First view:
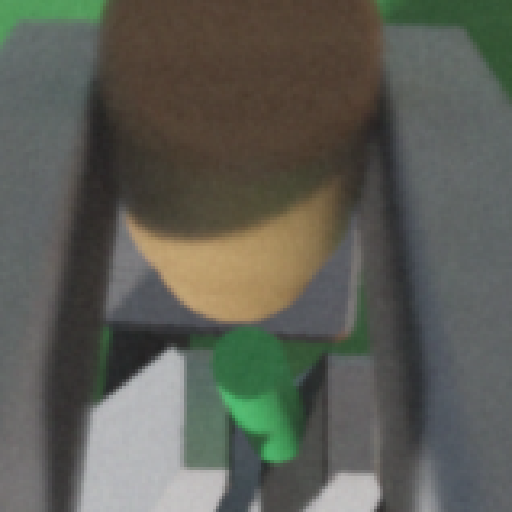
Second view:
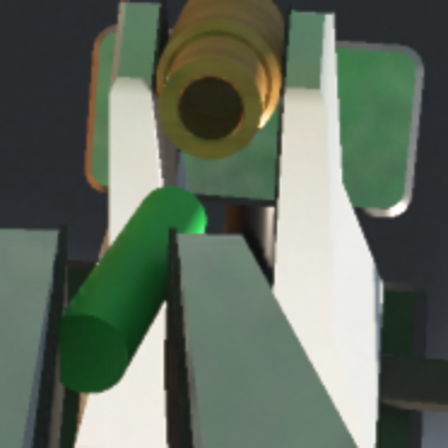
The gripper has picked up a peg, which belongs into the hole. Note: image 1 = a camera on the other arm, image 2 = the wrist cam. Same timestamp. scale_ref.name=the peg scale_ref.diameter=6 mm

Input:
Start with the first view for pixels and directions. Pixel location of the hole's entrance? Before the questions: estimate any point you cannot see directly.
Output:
(238, 238)
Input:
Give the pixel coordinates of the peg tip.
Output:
(247, 362)
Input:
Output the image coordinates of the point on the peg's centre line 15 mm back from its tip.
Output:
(264, 399)
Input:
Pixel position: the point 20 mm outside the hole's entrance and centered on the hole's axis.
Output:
(236, 312)
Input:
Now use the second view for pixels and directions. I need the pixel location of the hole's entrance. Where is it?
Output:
(210, 109)
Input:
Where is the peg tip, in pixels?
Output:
(171, 218)
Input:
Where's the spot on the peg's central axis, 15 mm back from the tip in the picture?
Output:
(133, 279)
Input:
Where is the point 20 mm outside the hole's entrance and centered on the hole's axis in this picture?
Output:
(194, 165)
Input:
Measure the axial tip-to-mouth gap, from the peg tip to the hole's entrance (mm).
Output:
32.1
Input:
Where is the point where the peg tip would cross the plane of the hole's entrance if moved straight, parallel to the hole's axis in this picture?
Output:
(201, 119)
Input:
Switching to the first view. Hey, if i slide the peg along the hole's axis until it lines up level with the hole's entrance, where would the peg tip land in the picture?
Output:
(252, 256)
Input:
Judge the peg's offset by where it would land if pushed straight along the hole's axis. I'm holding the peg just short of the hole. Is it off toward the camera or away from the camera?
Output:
It's off toward the camera.
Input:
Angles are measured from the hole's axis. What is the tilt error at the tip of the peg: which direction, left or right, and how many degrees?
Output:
Left, 6°
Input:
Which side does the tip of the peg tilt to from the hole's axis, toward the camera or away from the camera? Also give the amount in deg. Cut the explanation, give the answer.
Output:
0°
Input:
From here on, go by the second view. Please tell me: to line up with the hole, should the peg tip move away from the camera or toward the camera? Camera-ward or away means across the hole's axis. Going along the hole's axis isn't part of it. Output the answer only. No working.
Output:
Toward
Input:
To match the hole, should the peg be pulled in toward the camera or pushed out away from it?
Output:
Pulled in
